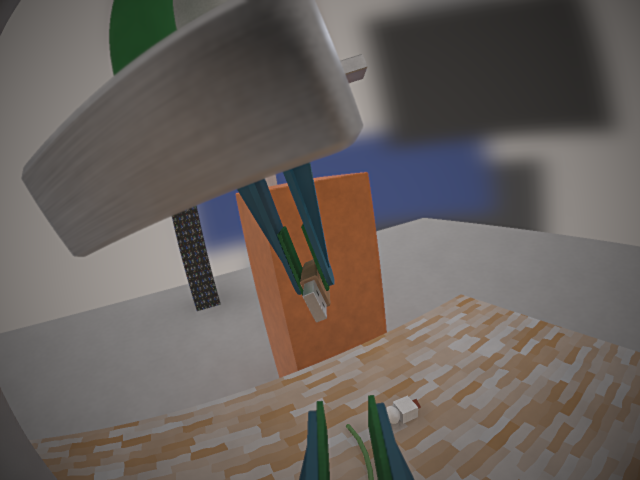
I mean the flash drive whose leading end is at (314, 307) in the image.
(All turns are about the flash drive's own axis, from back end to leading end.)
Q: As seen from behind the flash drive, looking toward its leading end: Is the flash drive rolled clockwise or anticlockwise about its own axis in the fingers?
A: clockwise
